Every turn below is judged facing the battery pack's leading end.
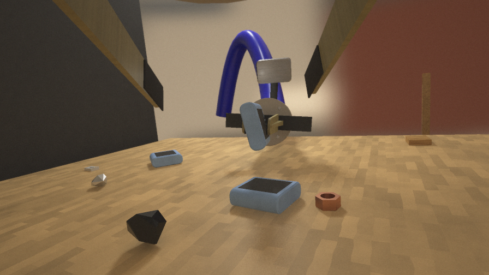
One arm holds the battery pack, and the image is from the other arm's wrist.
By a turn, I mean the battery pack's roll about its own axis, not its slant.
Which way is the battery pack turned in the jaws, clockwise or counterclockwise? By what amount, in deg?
19° counterclockwise
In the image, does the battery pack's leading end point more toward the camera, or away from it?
Toward
